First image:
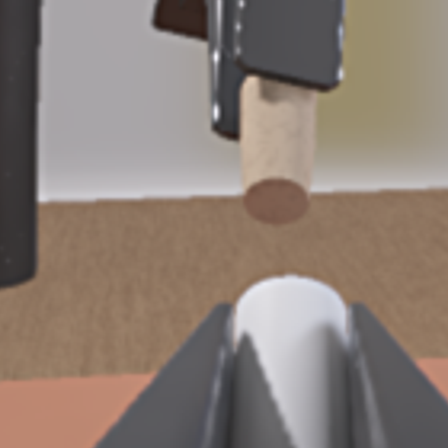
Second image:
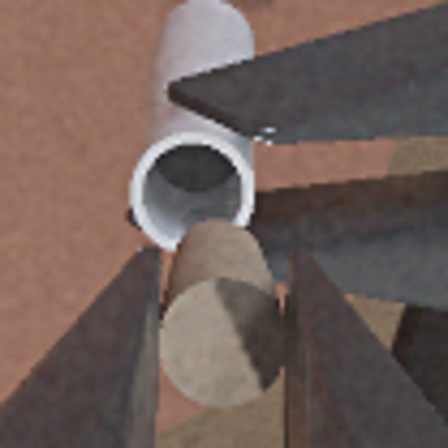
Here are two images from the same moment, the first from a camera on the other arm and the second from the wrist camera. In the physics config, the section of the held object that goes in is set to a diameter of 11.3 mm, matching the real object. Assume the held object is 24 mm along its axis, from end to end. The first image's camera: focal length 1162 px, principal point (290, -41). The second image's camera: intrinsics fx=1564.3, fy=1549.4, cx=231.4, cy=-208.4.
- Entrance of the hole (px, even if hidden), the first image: (290, 315)
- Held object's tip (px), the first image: (276, 201)
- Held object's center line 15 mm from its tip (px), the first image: (278, 130)
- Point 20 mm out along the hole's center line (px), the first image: (290, 207)
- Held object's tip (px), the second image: (217, 264)
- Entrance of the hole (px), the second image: (192, 193)
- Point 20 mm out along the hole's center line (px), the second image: (188, 242)
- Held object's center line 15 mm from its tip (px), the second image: (221, 311)
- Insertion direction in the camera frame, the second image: [0.00, 0.00, 1.00]
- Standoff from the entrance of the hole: 17.3 mm
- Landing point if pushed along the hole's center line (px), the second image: (218, 219)
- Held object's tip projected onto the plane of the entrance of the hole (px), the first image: (274, 295)

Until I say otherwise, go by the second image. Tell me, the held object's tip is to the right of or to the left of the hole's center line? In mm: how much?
3.2 mm right

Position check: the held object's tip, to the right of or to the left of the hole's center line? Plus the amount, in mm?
3.2 mm right

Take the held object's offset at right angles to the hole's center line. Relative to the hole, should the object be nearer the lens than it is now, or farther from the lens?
Nearer

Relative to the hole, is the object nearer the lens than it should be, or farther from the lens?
Farther

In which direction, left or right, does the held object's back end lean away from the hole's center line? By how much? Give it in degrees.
2° right
